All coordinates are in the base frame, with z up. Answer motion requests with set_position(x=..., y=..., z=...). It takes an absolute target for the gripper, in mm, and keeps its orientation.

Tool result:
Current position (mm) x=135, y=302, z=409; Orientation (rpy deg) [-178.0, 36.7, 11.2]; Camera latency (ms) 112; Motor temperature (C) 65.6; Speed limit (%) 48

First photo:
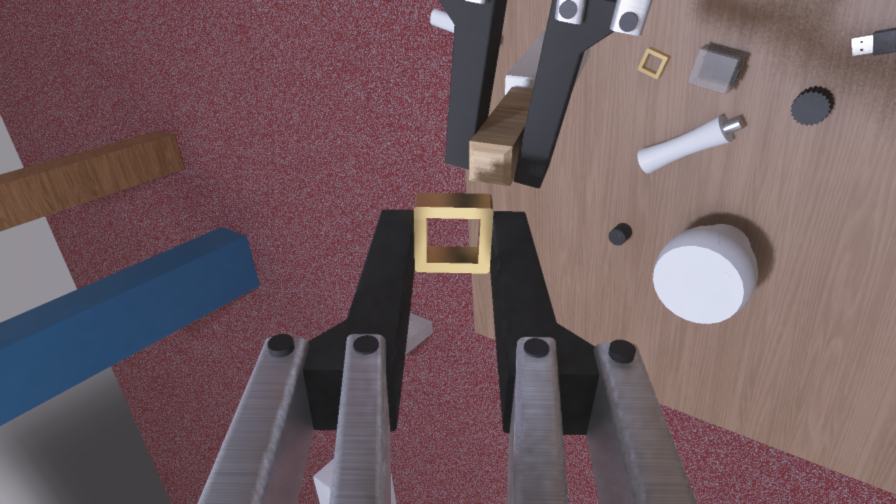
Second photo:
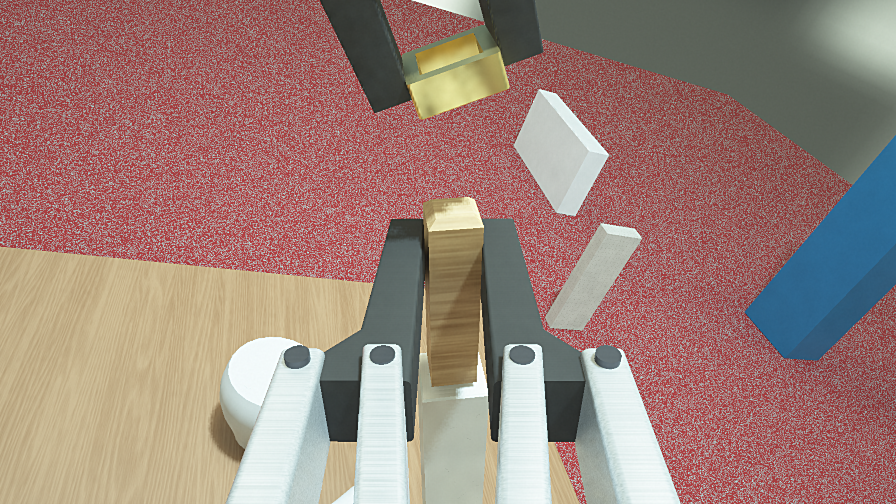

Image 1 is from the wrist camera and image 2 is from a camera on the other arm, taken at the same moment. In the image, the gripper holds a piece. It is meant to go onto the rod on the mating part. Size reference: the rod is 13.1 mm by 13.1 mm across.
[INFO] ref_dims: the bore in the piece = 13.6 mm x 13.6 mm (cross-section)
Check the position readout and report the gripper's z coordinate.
409
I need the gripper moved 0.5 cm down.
set_position(x=135, y=302, z=404)
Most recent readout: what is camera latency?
112 ms
